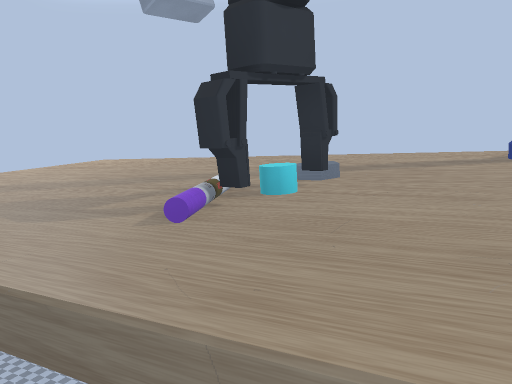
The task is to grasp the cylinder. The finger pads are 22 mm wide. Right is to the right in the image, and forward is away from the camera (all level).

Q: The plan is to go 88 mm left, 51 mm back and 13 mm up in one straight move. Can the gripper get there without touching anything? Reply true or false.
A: false
